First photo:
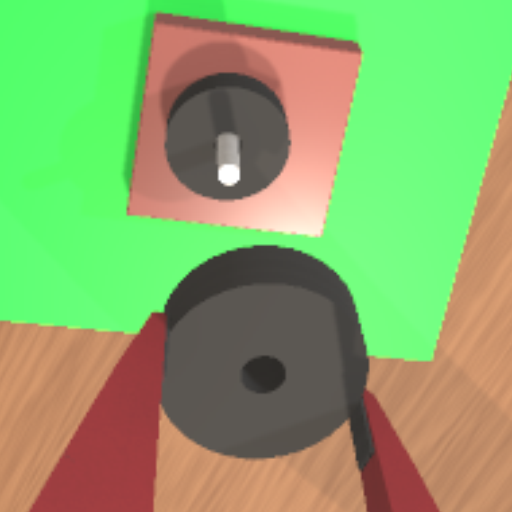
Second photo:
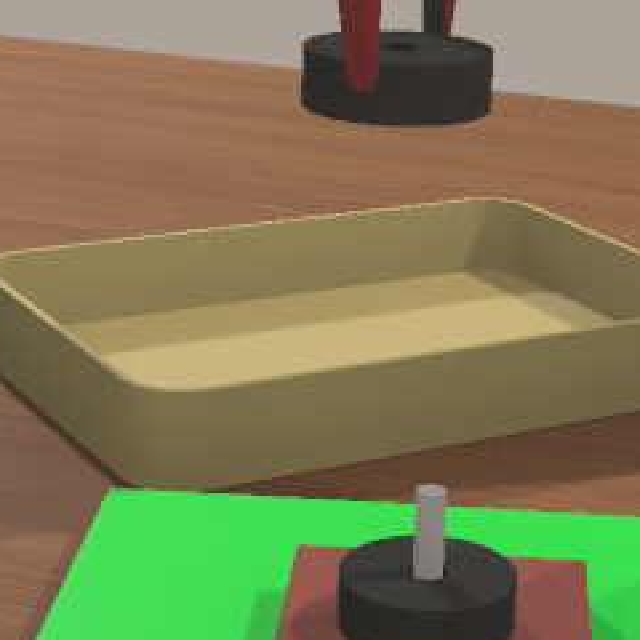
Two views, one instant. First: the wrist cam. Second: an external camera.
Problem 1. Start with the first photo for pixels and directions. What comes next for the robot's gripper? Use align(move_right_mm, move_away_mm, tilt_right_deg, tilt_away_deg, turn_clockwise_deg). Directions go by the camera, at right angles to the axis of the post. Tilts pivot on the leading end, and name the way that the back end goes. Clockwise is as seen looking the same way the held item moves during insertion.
align(-5.2, 9.9, 0, 0, 0)
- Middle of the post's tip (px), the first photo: [228, 174]
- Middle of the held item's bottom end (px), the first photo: [259, 330]
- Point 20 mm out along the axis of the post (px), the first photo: [230, 211]
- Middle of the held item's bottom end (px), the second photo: [396, 106]
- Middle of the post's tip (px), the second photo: [431, 490]
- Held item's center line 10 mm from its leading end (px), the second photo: [397, 57]
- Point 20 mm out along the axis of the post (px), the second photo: [435, 401]
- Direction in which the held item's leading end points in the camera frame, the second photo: [-0.04, 0.96, 0.28]
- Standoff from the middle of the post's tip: 81 mm
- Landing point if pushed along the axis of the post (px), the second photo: [381, 482]
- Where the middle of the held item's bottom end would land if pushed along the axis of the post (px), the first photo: [245, 142]
